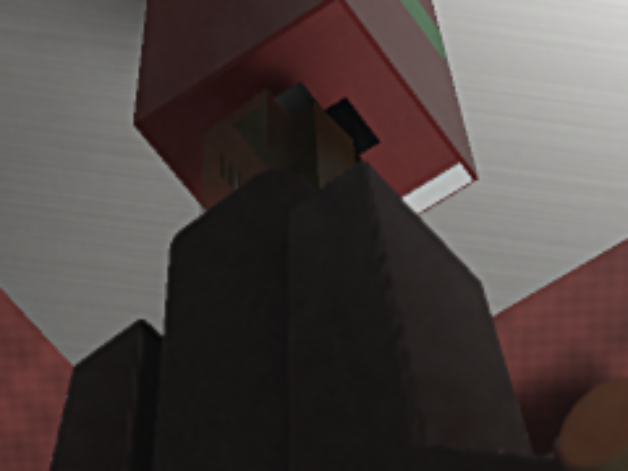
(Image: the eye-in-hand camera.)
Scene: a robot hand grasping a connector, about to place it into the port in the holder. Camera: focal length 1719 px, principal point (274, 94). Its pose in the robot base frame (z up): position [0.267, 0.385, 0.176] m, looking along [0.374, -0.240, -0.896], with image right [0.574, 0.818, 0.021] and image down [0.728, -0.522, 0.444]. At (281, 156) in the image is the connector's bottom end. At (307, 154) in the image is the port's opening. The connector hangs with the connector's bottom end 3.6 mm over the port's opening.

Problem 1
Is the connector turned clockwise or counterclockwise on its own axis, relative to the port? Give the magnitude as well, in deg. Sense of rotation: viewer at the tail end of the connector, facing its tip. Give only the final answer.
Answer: 5° counterclockwise
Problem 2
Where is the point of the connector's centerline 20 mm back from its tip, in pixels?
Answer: (285, 303)
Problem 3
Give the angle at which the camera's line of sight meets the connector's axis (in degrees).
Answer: 32
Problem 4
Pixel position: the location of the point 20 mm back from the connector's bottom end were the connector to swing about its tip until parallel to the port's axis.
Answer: (288, 291)
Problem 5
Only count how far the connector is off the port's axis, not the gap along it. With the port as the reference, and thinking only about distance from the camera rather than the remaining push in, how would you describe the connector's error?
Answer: Closer to the camera than the target
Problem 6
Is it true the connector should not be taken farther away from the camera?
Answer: No
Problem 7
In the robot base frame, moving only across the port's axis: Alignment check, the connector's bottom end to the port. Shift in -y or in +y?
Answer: +y
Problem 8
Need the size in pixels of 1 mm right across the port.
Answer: 11.9
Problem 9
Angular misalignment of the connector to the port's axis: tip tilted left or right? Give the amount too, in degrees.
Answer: 1° right
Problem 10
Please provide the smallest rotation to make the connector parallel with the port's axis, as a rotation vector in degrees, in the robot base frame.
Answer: [-2, -2, 0]
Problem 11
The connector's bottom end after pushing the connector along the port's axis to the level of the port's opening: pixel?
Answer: (280, 136)
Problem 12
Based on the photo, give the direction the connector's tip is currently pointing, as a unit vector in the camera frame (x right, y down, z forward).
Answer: [-0.01, -0.49, 0.87]
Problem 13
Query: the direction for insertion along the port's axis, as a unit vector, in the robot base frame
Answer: [0.00, 0.00, -1.00]
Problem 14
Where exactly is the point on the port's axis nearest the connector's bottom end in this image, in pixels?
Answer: (309, 175)
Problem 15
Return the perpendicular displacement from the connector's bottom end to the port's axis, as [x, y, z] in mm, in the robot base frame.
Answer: [2.8, 0.9, 0.0]
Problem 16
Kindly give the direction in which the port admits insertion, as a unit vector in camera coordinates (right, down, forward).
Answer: [-0.02, -0.44, 0.90]
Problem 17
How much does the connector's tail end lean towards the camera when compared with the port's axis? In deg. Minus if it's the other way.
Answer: -3
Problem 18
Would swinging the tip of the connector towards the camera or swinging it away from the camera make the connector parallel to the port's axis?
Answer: away
